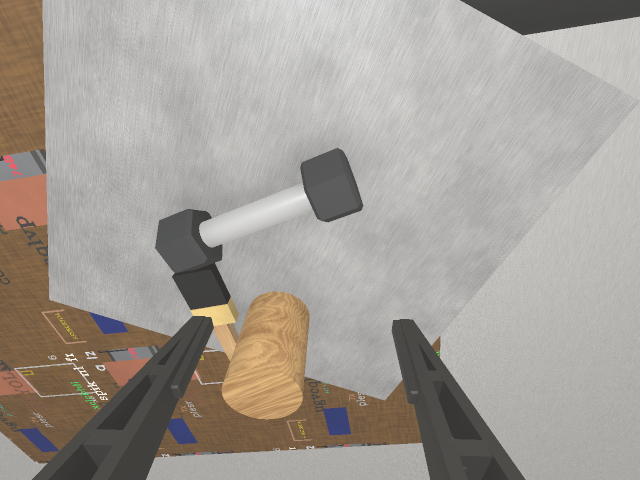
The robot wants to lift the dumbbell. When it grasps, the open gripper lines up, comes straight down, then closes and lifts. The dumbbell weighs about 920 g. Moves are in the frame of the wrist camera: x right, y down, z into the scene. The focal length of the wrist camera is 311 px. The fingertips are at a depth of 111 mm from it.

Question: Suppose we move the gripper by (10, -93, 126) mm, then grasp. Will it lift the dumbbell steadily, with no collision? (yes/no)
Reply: no
